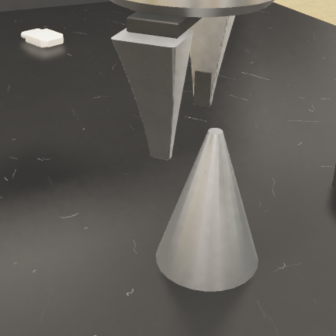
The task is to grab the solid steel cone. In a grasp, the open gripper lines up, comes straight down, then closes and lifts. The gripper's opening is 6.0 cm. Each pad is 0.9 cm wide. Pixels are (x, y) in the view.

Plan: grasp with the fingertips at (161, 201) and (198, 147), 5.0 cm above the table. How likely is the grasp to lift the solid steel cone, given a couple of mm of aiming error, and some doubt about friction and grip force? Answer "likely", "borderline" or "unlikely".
unlikely
